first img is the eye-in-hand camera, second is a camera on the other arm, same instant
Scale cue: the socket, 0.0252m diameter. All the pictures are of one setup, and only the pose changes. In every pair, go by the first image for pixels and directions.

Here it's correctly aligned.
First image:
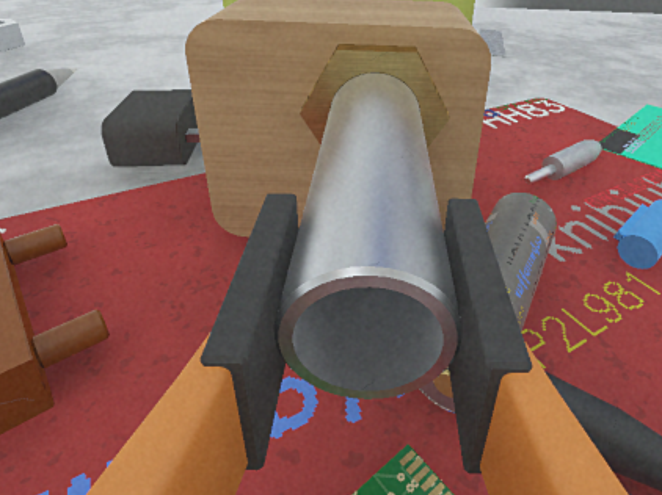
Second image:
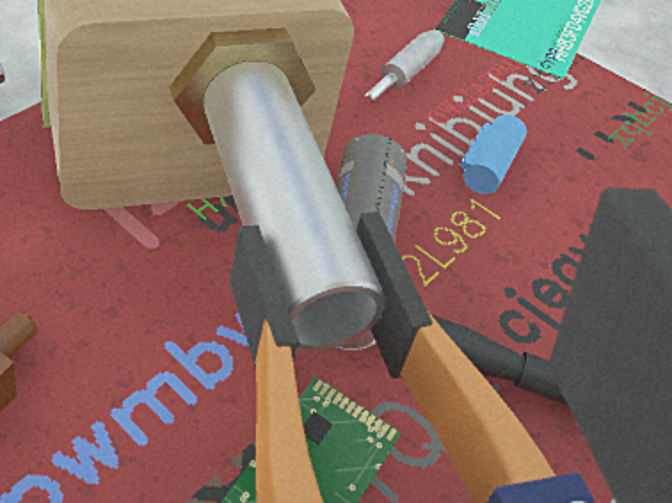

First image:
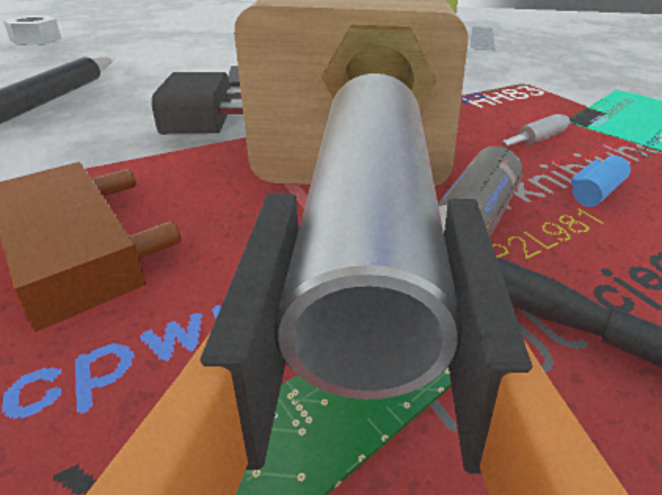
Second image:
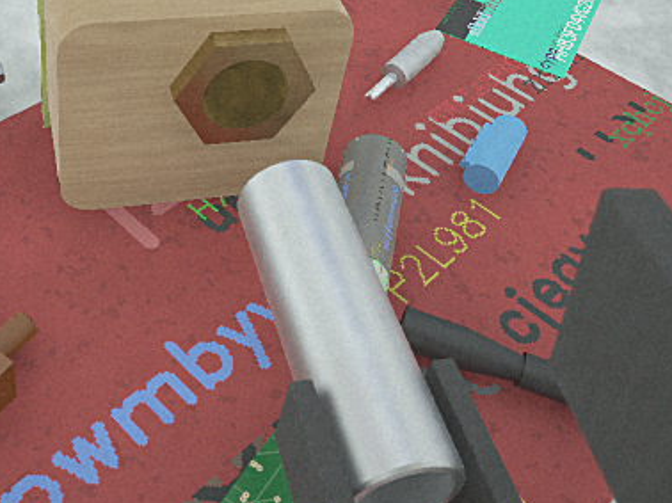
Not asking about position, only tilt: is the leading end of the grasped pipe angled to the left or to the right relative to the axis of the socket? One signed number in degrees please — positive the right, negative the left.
0
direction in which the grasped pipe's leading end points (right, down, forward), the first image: [0.00, -0.48, 0.88]
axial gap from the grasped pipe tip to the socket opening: 42.0 mm
